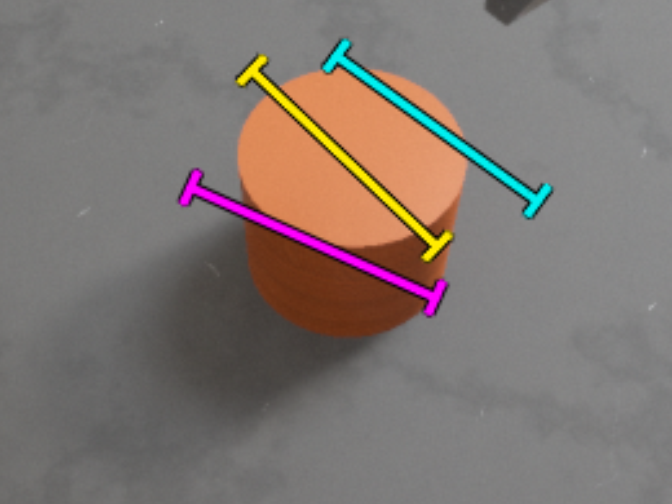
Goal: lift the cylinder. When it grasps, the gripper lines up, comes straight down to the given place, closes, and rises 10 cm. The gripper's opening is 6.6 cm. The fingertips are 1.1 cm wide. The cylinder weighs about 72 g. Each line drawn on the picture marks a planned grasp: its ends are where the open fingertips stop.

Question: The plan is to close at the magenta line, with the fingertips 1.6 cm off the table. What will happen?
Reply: It's held firmly, and lifts cleanly.
